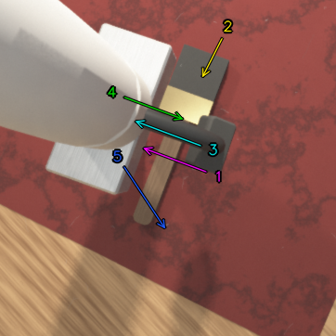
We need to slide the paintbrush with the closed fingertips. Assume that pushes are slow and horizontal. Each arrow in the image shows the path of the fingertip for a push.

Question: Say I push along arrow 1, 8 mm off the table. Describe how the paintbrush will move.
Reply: It slides, and turns clockwise by about 25° (seen from above).
